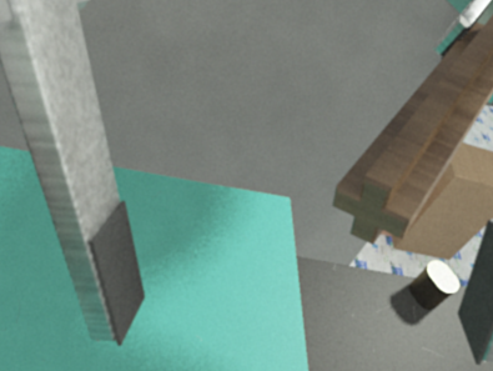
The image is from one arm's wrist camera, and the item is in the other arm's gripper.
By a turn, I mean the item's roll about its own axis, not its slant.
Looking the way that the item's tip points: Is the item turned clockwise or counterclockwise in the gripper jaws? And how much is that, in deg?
clockwise, 24.9°
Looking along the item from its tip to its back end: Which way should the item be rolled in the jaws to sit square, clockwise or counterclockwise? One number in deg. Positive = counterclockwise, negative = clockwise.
-24.9
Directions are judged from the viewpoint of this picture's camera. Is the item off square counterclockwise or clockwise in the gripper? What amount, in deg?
counterclockwise, 24.9°
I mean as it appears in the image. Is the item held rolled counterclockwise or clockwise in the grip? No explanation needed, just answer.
counterclockwise
